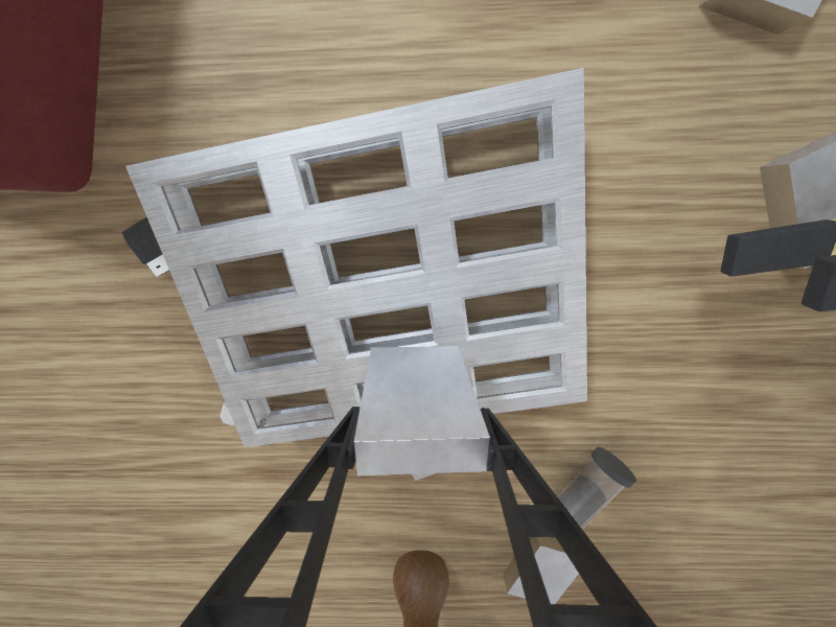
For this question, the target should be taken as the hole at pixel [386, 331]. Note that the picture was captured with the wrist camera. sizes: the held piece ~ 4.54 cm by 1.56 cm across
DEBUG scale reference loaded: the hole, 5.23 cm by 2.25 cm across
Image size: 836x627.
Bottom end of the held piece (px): x=414, y=359
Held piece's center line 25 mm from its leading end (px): x=416, y=388
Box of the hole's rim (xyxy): [338, 306, 434, 355]
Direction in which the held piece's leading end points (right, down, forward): [-0.04, -0.38, 0.93]
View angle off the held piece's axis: 31.1°
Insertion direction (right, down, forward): [0.02, -0.31, 0.95]
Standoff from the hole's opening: 19 mm
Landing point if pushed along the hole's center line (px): x=415, y=344

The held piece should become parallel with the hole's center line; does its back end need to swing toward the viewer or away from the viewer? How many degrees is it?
3.4° toward

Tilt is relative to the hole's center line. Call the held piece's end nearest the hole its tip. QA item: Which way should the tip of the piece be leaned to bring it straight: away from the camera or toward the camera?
The tip should be leaned 3.4° away from the camera.

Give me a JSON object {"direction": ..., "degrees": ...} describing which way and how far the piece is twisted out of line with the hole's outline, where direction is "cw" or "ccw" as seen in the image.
{"direction": "cw", "degrees": 10.0}

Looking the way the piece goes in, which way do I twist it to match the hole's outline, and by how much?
Counterclockwise, 10.0°

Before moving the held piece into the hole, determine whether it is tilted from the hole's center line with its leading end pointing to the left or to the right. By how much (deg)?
4.0° left

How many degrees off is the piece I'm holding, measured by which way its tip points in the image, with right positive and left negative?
-4.0°

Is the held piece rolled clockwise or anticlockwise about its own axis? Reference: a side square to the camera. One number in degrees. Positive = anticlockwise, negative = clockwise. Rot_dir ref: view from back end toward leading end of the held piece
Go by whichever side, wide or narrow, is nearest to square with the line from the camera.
-3.8

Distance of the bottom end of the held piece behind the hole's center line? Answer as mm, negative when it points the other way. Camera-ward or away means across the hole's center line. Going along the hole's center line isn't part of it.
5

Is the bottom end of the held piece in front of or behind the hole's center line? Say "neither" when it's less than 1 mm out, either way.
Behind
